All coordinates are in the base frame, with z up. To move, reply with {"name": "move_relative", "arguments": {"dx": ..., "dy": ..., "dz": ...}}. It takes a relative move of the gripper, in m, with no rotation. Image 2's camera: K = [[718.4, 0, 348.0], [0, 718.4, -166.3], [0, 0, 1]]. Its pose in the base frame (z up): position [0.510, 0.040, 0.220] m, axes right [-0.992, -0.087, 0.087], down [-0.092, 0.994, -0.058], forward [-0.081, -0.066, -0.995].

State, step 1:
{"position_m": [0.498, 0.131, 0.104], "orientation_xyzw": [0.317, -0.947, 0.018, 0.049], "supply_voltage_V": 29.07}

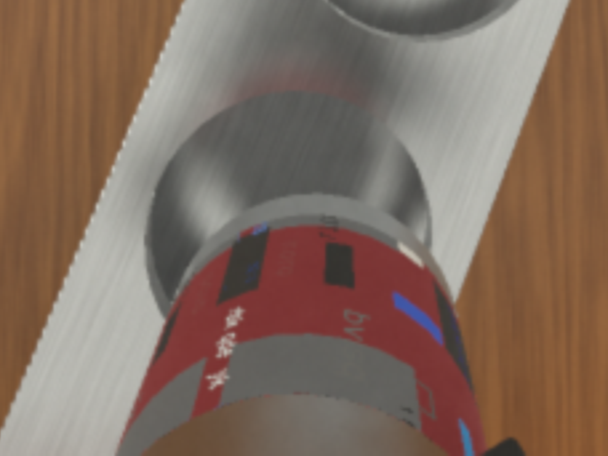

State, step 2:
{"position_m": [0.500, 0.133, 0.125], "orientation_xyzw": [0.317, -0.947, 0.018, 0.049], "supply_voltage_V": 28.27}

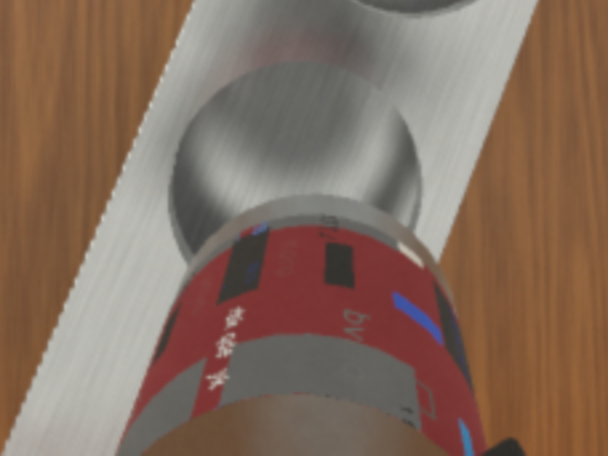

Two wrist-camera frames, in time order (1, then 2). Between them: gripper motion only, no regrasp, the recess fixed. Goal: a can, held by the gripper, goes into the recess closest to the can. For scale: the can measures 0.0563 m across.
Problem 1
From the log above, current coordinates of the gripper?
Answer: [0.500, 0.133, 0.125]

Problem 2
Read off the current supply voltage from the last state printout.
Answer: 28.27 V

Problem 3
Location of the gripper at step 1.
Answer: [0.498, 0.131, 0.104]
